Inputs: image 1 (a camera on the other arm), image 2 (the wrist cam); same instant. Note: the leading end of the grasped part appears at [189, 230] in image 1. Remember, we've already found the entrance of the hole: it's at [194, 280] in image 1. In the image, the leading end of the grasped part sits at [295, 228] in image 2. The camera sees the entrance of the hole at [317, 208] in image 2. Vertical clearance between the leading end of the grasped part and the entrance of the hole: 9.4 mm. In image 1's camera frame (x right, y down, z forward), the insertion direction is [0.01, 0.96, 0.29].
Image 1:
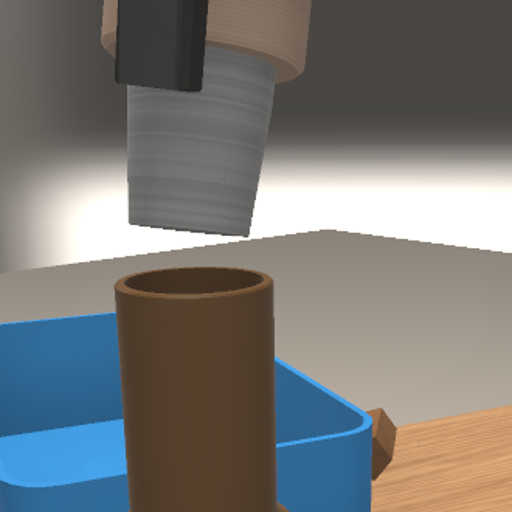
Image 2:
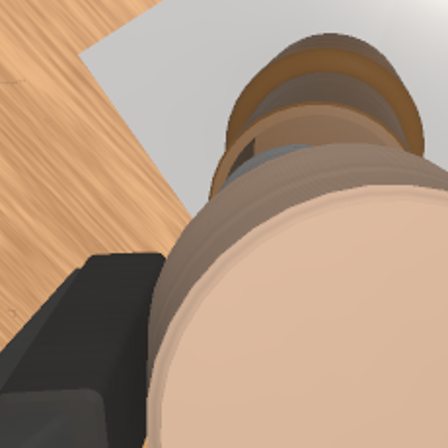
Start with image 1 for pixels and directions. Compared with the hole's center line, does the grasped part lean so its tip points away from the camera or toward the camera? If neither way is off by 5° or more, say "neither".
Toward

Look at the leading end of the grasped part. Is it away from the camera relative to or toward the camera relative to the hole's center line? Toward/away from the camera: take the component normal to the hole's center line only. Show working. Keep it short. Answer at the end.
Image 1: tip at [189, 230], hole at [194, 280]
Image 2: tip at [295, 228], hole at [317, 208]
Let g be the gap along the axis, d the offset away from image 1's camera, and s the offset to the right in image 1
s ≈ -0.6 mm
In image 1 it looks 8.8 mm out along the axis: 0.98 g + 0.19 d = 8.8
In image 2 it looks -2.3 mm across the axis (right is positive): 0.87 d + 0.48 s = -2.3
Solving: g = 9.4 mm, d = -2.3 mm
Final answer: Toward

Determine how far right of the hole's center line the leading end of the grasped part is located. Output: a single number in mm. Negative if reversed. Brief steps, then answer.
Tip at [189, 230], hole at [194, 280]
Gap along the axis ≈ 9.4 mm
Pushed straight in, it lands at [191, 282]
Its miss has a component of 3.3 px left
Scale that way ≈ 5.54 px/mm
Offset = 3.3 / 5.54 = 0.6 mm
Final answer: -0.6
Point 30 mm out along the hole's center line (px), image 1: [187, 109]
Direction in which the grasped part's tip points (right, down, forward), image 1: [-0.10, 0.99, 0.11]
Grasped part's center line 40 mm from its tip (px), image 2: [364, 373]
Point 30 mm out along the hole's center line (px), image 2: [308, 275]
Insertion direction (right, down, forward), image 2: [-0.09, -0.11, 0.99]
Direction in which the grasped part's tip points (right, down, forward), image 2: [-0.28, -0.17, 0.94]
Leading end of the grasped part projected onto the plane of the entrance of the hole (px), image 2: [299, 210]

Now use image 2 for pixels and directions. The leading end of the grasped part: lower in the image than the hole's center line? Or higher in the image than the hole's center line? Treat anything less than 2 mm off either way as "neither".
neither
